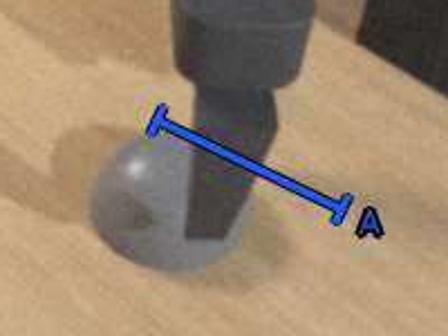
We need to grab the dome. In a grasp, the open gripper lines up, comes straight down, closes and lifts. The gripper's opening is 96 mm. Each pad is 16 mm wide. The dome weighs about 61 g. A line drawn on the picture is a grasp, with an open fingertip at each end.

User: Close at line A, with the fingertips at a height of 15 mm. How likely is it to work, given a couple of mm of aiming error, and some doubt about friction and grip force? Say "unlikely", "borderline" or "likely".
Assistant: unlikely
